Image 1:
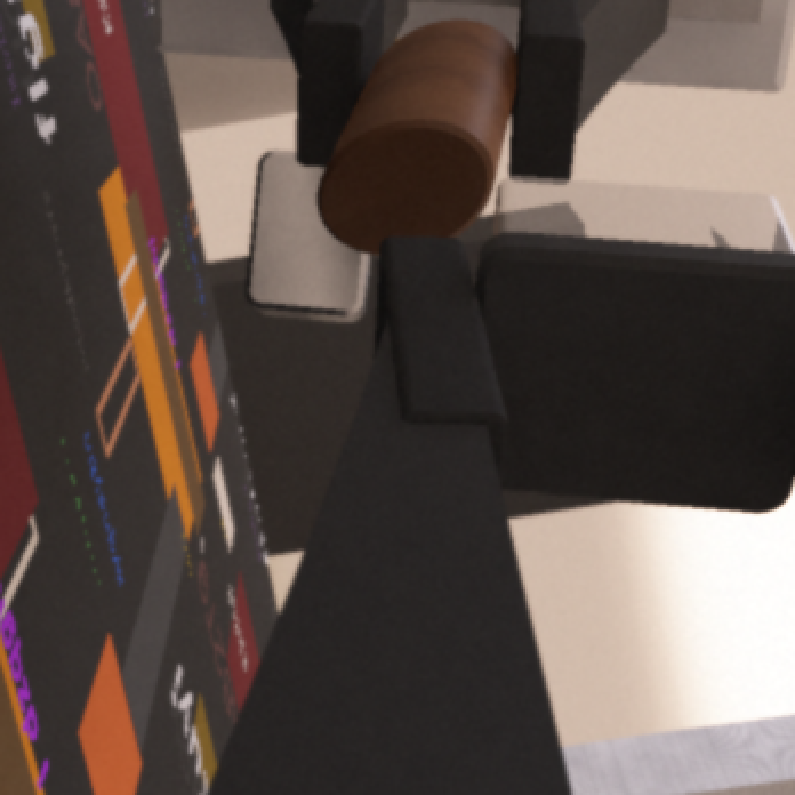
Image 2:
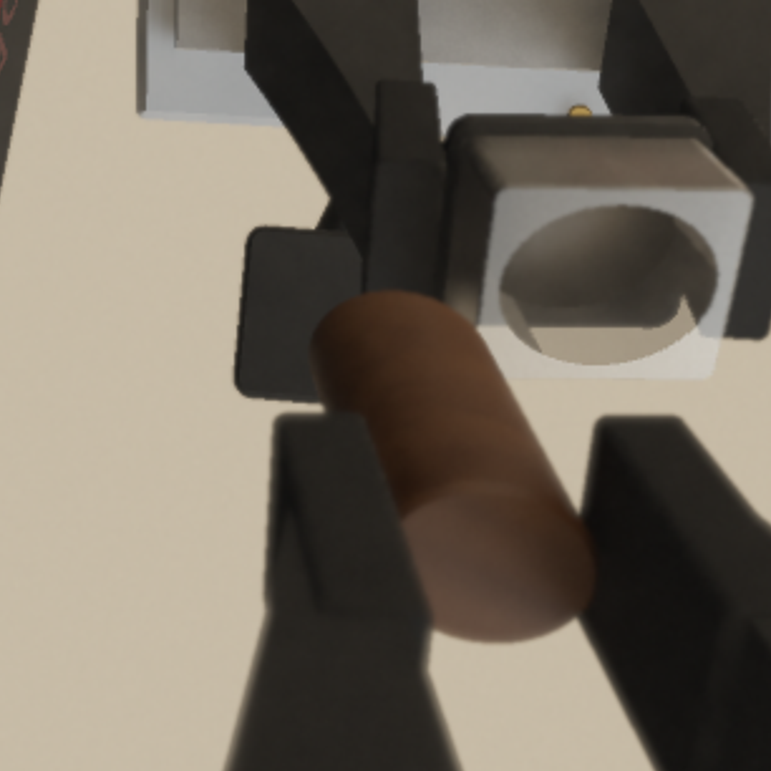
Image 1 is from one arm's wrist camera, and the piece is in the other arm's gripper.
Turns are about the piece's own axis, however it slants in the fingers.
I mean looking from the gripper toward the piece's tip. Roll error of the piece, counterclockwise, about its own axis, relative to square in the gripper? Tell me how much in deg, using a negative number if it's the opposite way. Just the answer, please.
-30
